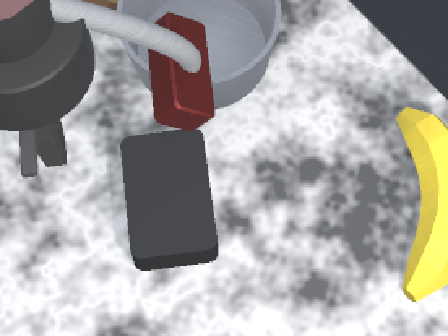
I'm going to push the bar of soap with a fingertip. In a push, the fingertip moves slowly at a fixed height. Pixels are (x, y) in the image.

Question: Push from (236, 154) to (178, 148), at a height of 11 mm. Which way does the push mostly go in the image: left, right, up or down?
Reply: left

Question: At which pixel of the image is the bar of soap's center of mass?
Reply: (169, 198)

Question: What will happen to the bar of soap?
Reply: It slides, and turns counterclockwise by about 25° (seen from above).
